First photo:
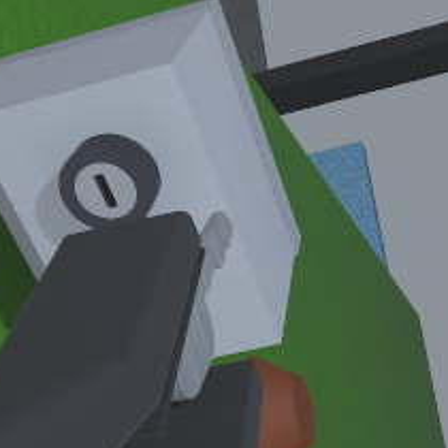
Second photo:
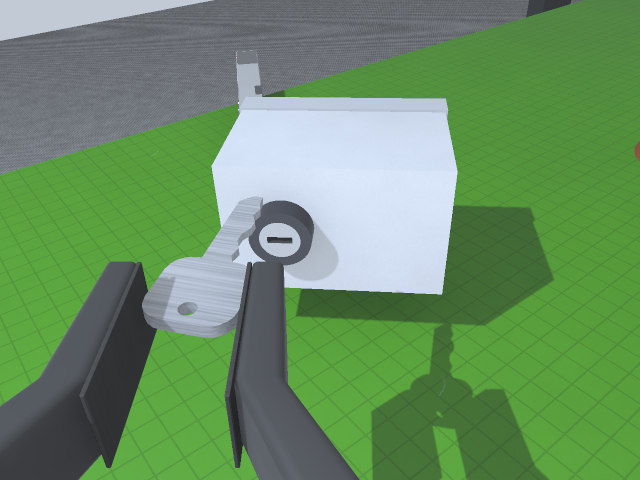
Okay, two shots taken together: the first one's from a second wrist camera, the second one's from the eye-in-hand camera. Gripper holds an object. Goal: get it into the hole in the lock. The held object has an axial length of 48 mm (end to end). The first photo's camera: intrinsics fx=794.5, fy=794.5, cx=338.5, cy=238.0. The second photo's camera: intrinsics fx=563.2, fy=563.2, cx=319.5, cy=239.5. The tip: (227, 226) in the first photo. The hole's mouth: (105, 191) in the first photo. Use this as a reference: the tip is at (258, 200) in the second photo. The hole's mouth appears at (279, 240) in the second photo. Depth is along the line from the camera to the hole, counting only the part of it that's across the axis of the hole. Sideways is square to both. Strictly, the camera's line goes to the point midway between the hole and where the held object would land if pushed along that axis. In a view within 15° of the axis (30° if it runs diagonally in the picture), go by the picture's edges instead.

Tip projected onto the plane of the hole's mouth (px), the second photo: (276, 149)
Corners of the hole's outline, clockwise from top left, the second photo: (266, 236), (292, 237), (292, 243), (267, 242)

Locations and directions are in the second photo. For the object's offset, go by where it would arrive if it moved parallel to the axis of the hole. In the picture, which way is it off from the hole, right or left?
left

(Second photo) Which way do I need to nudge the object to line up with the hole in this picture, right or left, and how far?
Right, 9.5 mm
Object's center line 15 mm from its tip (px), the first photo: (210, 257)
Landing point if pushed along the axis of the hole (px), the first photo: (247, 162)
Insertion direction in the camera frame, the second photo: [0.10, -0.58, 0.81]

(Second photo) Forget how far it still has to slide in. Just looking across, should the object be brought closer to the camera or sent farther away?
farther away

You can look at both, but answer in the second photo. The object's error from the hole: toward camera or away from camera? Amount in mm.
Toward camera, 32.7 mm.

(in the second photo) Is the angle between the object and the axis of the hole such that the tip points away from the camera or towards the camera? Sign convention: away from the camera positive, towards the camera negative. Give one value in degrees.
-2.7
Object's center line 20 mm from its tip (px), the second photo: (231, 244)
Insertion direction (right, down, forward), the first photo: [0.03, -0.50, 0.87]
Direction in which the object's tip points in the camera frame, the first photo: [0.07, -0.38, 0.92]

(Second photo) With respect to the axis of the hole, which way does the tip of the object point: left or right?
Right

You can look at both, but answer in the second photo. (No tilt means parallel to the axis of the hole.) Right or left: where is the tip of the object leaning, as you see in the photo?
right
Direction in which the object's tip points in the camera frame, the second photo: [0.23, -0.57, 0.79]
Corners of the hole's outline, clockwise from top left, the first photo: (93, 175), (102, 173), (118, 206), (108, 208)
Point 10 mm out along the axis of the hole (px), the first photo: (92, 211)
